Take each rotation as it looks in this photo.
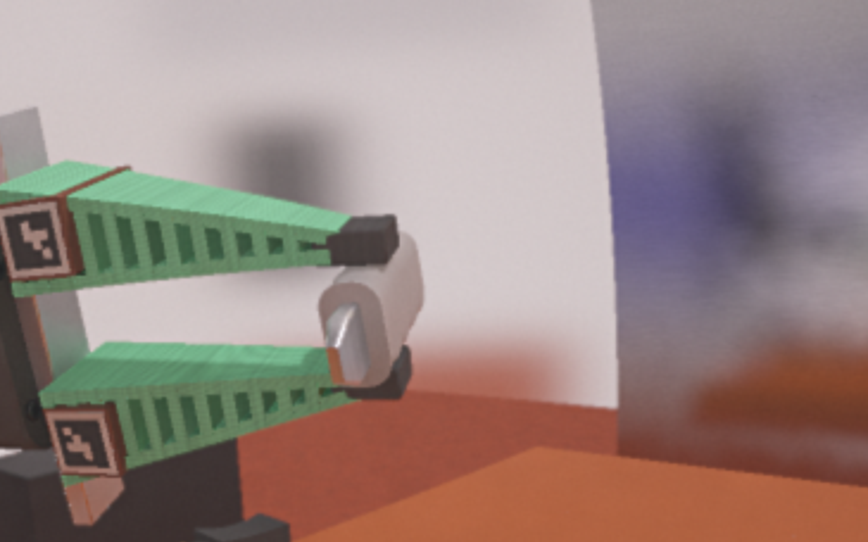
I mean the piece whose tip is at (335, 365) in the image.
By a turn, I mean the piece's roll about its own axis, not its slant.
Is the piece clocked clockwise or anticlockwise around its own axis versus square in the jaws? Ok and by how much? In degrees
Anticlockwise, 4°

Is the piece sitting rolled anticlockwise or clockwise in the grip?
Anticlockwise
